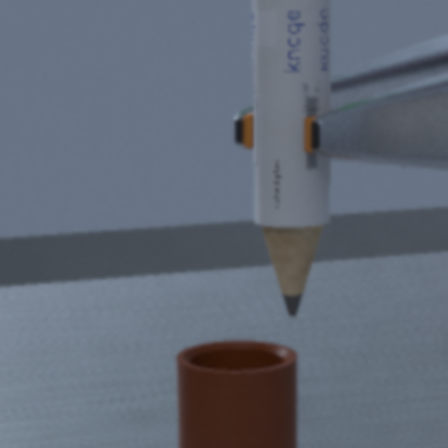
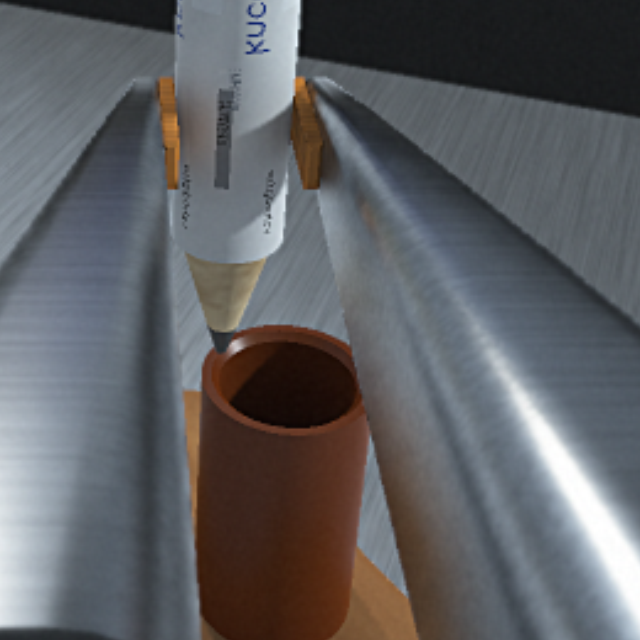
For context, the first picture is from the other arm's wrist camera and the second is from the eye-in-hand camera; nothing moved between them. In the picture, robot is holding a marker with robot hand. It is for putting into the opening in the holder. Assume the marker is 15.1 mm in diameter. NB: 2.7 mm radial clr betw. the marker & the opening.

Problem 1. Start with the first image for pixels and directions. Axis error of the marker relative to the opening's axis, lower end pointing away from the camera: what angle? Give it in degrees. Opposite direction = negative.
-0.1
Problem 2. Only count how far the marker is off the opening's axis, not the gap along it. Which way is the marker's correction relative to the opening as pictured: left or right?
Left
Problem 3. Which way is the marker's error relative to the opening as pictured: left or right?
Right
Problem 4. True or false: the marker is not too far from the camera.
True
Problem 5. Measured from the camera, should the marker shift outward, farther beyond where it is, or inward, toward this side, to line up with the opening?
Outward
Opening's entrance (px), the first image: (236, 355)
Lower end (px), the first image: (292, 316)
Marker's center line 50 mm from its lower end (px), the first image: (291, 69)
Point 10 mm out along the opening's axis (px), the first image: (236, 310)
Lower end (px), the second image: (220, 350)
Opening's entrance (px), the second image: (287, 376)
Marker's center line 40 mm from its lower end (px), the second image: (233, 99)
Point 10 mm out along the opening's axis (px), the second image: (292, 322)
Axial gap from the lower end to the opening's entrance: 9.5 mm
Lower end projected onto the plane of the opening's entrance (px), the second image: (218, 403)
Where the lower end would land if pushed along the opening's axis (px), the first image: (292, 360)
